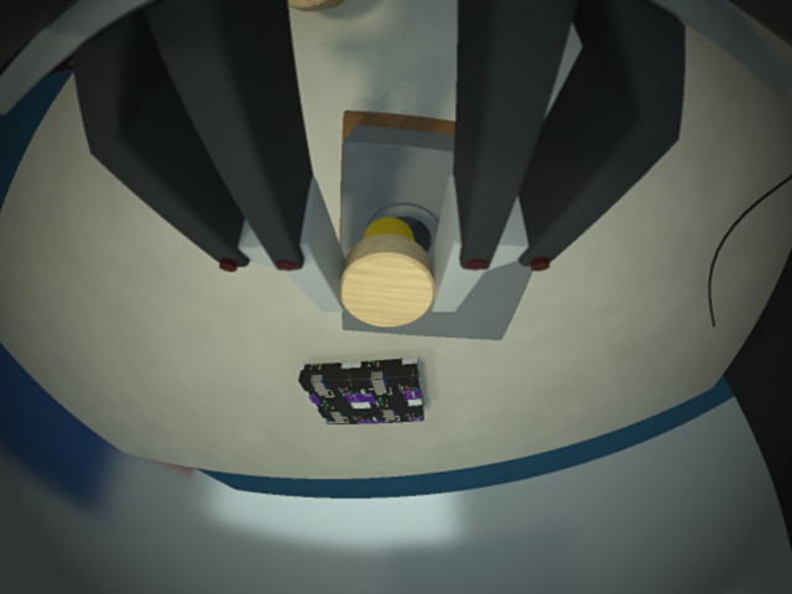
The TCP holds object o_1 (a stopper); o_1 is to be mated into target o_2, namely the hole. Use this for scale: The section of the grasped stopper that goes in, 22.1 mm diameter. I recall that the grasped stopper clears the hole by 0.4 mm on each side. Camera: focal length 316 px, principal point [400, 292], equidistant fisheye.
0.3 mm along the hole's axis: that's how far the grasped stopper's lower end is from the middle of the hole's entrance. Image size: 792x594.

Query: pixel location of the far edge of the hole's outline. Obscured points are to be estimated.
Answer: [402, 264]
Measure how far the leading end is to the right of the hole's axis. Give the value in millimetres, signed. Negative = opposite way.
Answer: -6.1
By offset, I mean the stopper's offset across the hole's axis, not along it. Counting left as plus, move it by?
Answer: -6.1 mm
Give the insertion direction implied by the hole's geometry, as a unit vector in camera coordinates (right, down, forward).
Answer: [0.00, -0.64, 0.77]
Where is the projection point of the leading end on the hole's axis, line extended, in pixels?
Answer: [403, 241]
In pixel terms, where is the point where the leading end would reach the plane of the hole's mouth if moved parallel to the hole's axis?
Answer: [388, 238]
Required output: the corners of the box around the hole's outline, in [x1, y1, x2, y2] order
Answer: [375, 216, 431, 264]
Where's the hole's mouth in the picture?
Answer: [403, 241]
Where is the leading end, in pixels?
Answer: [388, 239]
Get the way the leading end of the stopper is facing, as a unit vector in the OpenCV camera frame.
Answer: [-0.01, -0.64, 0.77]
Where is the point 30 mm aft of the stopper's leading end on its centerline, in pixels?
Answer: [387, 285]
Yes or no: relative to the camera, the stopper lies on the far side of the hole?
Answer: No
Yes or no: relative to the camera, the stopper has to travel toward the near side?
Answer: No
